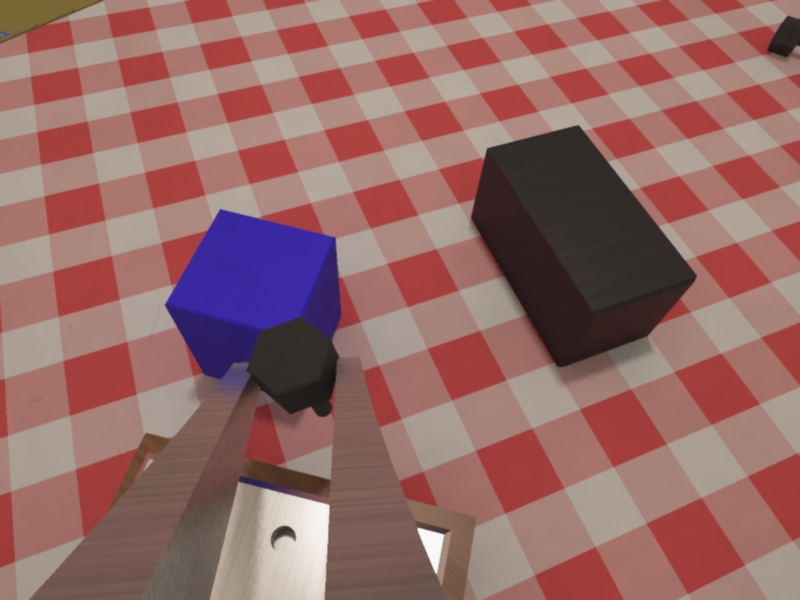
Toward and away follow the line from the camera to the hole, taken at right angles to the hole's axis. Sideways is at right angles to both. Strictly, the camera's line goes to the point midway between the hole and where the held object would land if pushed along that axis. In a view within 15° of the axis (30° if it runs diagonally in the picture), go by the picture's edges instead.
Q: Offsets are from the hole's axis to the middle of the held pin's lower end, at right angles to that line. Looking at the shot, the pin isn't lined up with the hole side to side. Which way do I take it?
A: Left
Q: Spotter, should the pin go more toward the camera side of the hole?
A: Yes
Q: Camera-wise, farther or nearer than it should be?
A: Farther
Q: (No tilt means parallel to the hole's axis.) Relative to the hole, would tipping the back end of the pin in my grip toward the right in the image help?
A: Yes
